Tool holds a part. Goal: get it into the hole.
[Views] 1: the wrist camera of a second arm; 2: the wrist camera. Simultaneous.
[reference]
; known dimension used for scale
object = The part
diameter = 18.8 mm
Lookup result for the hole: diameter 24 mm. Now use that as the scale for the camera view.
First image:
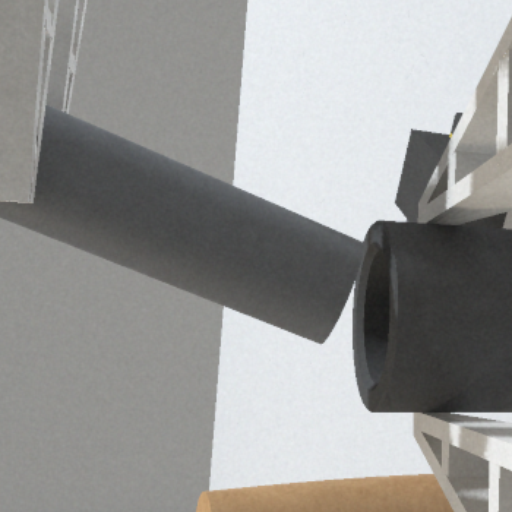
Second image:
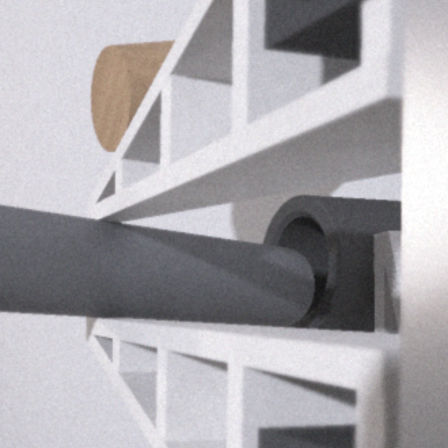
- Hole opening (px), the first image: (371, 316)
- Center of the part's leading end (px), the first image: (340, 292)
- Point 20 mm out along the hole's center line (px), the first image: (257, 312)
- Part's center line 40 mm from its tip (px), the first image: (106, 195)
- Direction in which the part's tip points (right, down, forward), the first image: [0.89, 0.36, 0.26]
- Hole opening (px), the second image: (295, 266)
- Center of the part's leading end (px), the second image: (280, 287)
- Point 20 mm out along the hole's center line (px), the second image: (220, 263)
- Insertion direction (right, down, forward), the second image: [0.96, 0.02, 0.29]
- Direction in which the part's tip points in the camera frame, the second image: [0.80, 0.06, 0.60]
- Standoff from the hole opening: 7 mm
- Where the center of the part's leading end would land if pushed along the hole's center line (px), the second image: (305, 288)
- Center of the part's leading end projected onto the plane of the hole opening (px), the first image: (379, 294)
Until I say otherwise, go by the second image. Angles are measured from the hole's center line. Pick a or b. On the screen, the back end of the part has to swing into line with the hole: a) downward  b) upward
a
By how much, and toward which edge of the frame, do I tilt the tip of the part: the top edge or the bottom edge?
3.3° toward the top edge
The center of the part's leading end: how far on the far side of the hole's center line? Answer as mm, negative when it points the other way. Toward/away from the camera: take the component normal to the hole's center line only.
-5
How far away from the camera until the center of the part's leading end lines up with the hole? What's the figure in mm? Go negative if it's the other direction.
5
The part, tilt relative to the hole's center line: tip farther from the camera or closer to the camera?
Farther
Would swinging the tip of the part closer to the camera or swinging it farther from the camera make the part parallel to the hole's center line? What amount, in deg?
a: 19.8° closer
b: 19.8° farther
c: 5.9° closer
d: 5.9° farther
a
